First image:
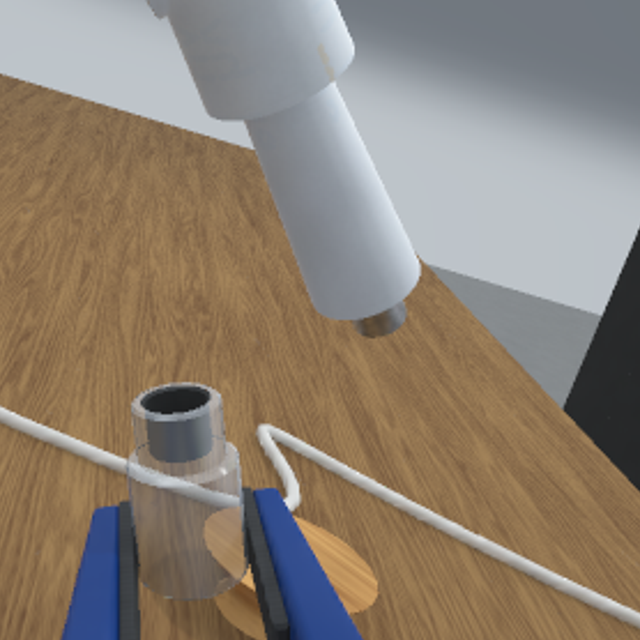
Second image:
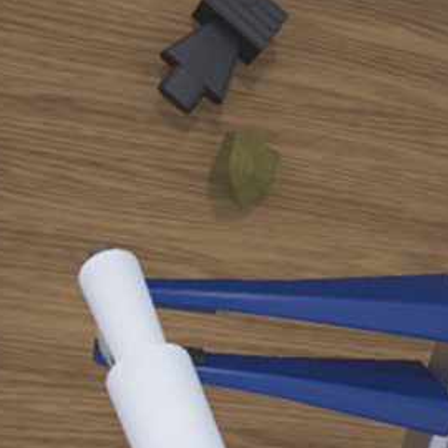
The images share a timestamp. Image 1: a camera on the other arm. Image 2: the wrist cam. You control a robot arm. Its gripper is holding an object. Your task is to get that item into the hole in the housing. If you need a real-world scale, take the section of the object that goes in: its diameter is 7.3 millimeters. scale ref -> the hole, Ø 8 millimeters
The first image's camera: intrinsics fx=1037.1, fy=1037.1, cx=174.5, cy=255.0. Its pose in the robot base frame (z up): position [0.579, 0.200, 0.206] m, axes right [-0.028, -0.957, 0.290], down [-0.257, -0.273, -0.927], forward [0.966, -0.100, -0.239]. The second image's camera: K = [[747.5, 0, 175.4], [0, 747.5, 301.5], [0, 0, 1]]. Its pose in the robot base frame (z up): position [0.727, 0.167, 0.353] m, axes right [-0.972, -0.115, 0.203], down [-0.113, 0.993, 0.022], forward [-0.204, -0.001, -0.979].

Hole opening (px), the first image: (175, 399)
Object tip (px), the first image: (380, 320)
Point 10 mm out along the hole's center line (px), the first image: (167, 322)
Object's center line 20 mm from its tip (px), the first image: (330, 199)
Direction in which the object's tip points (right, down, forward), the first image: [0.41, 0.77, 0.49]
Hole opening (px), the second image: (127, 355)
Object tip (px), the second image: (101, 255)
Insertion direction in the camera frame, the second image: [-0.14, -0.40, 0.90]
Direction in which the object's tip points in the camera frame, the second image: [-0.32, -0.69, 0.65]
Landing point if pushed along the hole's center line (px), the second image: (101, 250)
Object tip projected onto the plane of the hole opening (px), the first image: (382, 345)

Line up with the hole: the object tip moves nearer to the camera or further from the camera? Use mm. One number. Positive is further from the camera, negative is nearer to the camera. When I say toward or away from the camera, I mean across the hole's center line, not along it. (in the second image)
30.0

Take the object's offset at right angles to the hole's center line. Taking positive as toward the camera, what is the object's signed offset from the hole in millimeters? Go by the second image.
+30.0 mm

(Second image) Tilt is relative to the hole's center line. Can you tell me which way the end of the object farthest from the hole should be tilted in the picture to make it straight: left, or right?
Left

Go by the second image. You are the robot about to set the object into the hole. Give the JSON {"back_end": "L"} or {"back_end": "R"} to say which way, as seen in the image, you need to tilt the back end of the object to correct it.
{"back_end": "L"}

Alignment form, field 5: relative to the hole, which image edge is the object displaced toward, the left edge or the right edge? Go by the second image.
Left edge

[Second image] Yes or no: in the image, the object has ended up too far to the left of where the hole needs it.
Yes

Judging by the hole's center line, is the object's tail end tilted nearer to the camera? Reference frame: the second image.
No

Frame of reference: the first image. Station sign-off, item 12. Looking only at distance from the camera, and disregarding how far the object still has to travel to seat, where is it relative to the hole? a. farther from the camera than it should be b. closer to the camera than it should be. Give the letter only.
a

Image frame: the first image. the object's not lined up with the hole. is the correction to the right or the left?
to the left
